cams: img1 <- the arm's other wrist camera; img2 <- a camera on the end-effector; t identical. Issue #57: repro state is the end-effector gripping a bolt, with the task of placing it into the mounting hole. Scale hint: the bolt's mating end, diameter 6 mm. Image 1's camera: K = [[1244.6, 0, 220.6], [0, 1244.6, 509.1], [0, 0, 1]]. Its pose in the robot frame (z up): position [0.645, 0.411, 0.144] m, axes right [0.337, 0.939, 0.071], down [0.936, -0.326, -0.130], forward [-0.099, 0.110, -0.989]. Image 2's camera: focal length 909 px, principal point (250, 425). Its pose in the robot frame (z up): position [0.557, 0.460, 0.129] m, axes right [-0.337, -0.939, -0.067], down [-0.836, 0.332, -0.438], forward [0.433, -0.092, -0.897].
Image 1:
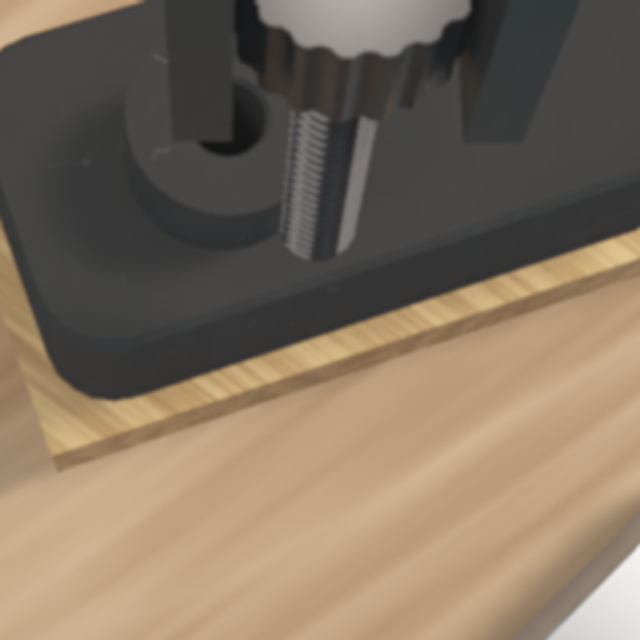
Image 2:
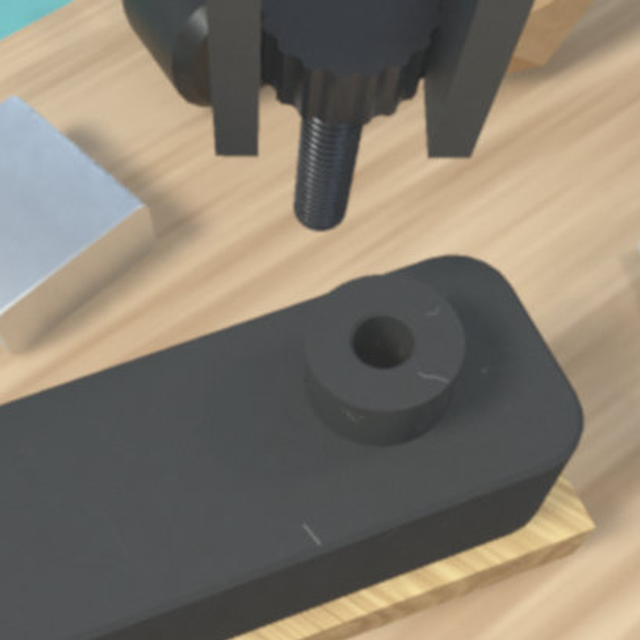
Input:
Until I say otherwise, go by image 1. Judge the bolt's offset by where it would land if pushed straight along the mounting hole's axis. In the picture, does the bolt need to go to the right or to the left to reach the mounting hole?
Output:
It needs to go to the left.

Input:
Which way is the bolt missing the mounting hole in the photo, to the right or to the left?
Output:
It's missing it to the right.

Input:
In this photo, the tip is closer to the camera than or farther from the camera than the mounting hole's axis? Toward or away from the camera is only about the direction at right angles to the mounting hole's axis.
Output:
Closer

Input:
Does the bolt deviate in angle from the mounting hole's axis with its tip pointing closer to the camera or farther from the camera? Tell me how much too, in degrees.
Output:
Closer, 8°

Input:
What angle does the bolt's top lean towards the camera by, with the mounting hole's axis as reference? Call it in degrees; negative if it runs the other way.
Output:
-8
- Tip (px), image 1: (316, 230)
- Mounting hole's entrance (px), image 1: (227, 117)
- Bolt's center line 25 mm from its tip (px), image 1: (348, 20)
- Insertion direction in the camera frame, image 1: [-0.07, 0.13, 0.99]
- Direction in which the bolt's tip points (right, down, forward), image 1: [0.00, 0.29, 0.96]
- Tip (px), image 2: (319, 208)
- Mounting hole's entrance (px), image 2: (383, 340)
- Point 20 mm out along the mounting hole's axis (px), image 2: (398, 223)
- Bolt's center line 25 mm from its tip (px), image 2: (342, 52)
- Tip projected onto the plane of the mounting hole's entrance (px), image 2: (319, 249)
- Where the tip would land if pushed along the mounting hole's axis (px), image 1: (304, 259)
